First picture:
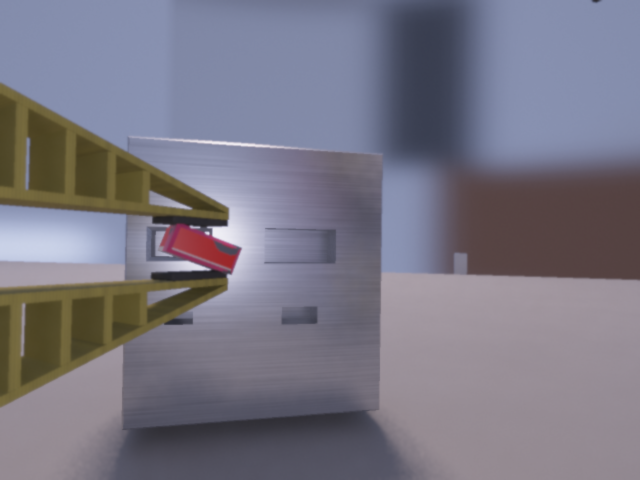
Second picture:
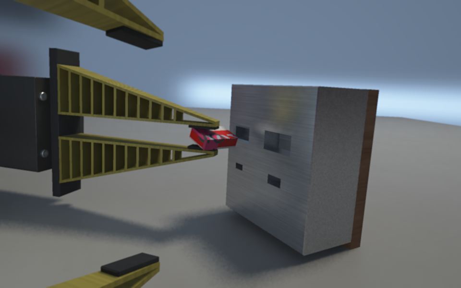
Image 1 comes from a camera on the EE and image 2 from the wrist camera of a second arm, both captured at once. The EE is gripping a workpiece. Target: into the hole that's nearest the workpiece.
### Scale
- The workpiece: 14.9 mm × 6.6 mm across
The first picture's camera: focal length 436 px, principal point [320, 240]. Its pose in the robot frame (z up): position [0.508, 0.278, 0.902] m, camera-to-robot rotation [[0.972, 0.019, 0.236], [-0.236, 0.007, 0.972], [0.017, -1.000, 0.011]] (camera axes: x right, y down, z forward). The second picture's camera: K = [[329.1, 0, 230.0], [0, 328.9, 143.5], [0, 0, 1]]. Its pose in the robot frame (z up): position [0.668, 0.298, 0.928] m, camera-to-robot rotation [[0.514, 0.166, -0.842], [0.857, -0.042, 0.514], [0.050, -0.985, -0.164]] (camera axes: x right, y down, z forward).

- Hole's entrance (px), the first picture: [180, 244]
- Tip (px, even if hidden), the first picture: [189, 249]
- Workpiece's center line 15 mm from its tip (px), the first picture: [199, 249]
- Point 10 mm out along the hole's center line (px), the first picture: [177, 244]
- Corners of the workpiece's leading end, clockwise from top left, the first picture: [168, 231], [216, 249], [209, 266], [161, 248]
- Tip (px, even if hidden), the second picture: [229, 136]
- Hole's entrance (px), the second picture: [240, 133]
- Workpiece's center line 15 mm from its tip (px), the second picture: [210, 137]
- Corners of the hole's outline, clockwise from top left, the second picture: [234, 125], [248, 129], [247, 141], [233, 137]
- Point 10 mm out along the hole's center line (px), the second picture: [227, 133]
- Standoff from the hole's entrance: 9.8 mm
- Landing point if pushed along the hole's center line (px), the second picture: [243, 136]
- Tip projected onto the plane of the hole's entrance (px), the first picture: [191, 248]

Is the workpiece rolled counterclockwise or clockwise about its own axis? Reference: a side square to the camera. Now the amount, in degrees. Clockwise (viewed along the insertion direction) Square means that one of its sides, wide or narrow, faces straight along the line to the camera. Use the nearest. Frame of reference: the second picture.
31° clockwise

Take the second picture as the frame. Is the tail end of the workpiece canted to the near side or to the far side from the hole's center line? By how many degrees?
11° to the near side

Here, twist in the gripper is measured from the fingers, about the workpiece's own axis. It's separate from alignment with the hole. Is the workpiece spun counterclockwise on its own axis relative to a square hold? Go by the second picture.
No

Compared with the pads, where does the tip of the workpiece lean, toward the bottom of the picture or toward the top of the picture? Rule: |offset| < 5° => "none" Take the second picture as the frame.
none

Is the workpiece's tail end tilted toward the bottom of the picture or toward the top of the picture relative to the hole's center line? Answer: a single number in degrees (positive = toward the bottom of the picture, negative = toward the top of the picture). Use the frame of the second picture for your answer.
1

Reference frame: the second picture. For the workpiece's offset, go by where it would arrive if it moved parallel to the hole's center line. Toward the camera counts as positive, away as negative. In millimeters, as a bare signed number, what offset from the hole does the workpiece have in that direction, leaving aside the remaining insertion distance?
3.0

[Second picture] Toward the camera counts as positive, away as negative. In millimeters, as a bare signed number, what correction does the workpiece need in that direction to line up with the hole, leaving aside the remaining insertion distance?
-3.0

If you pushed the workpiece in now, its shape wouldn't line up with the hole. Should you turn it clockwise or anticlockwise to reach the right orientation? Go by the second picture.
Turn it anticlockwise.

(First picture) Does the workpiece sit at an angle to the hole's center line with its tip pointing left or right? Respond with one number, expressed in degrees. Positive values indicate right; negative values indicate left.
-11

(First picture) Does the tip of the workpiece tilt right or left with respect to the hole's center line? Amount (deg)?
11° left
